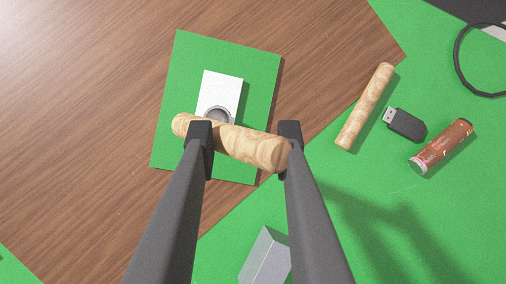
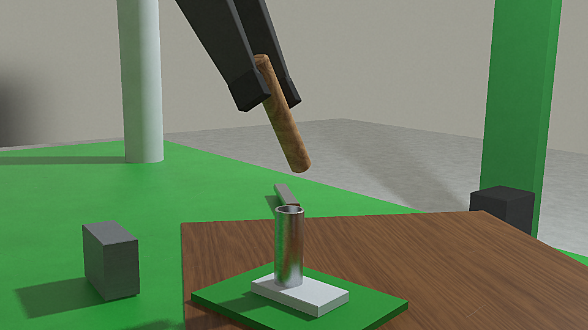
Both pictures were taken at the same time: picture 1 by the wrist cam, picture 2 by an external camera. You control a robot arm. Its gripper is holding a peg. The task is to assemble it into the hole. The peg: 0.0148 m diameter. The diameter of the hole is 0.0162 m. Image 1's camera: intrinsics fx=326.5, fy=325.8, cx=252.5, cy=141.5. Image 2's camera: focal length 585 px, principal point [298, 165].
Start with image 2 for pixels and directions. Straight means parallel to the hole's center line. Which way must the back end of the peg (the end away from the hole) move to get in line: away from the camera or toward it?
Away from the camera
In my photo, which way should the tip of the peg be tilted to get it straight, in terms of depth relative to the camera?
Toward the camera
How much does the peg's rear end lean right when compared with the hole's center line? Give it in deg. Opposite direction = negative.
-21
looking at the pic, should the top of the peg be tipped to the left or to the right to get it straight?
right
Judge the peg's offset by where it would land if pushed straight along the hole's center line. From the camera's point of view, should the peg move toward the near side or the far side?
Toward the near side.
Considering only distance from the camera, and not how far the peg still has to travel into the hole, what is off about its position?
It is too far from the camera
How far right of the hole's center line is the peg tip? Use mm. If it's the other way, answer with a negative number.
7.9
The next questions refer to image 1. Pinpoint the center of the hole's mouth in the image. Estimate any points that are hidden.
[217, 120]
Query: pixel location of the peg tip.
[182, 124]
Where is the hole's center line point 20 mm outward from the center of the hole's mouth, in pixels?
[219, 119]
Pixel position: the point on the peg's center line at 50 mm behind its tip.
[229, 139]
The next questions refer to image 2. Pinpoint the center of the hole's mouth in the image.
[289, 209]
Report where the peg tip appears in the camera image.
[302, 168]
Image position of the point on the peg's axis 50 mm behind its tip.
[276, 107]
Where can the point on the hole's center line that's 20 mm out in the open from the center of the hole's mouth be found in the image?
[290, 179]
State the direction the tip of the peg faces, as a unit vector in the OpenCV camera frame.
[0.33, 0.79, 0.52]
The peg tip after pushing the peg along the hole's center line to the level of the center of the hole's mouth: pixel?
[301, 201]
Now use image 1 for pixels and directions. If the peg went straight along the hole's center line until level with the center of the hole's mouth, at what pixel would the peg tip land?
[184, 124]
